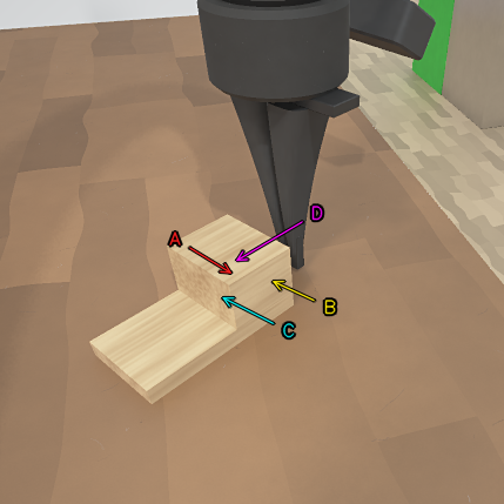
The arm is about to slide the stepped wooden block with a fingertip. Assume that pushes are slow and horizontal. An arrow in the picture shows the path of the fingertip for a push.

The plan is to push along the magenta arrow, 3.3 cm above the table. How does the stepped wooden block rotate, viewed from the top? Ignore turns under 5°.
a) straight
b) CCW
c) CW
a
